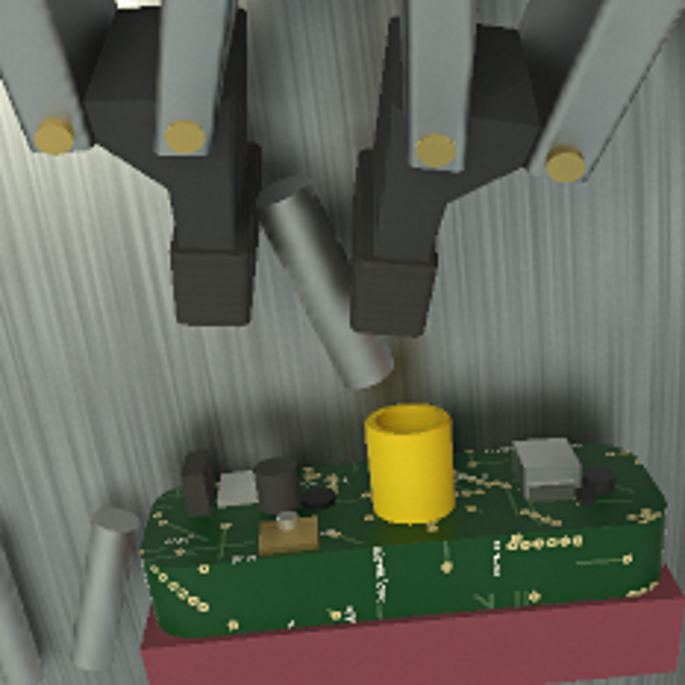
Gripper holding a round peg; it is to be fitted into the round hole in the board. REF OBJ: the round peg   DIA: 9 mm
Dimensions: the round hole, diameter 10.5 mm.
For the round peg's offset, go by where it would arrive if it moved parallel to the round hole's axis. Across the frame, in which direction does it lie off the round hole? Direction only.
left
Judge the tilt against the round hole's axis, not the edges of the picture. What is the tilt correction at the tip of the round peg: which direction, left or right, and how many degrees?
Left, 16°
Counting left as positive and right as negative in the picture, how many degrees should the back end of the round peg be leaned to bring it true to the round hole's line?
-16°
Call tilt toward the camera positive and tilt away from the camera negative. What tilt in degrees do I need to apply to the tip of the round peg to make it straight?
+12°
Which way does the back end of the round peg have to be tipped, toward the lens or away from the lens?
Away from the lens
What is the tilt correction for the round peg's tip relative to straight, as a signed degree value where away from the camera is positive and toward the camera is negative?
-12°
